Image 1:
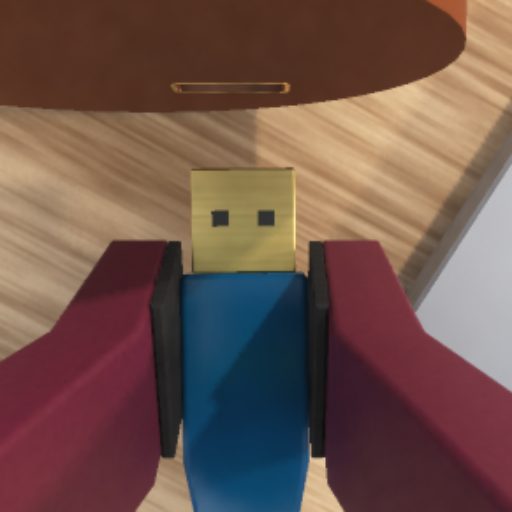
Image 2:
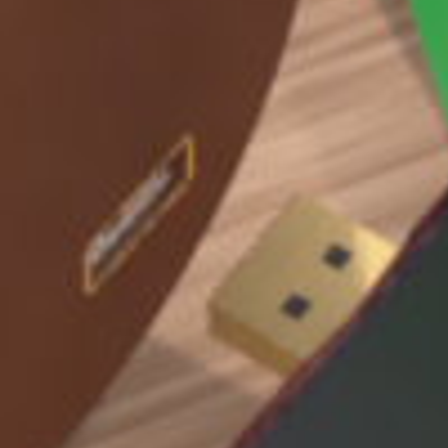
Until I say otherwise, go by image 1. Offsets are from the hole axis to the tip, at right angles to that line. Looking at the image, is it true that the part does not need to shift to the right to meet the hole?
Yes
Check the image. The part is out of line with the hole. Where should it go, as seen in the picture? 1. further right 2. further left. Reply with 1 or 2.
2
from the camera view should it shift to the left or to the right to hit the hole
to the left
